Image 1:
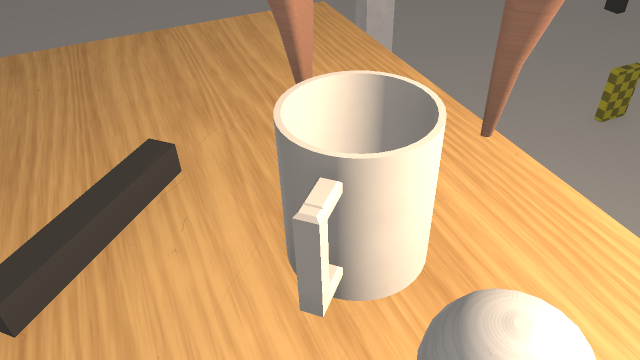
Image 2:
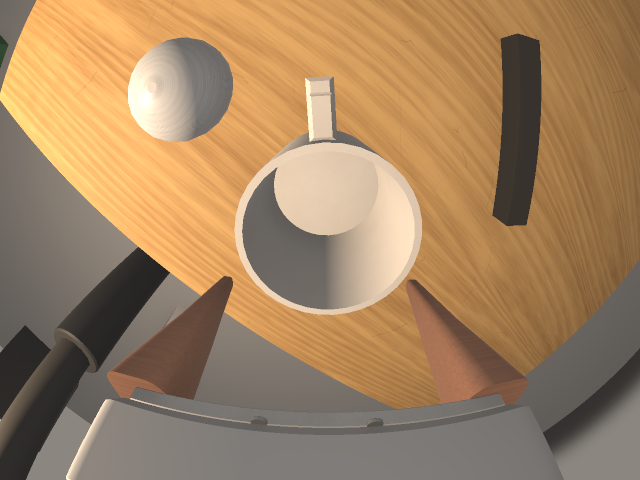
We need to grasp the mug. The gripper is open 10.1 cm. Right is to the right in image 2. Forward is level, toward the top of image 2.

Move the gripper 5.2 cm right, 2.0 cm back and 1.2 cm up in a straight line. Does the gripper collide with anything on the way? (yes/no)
no
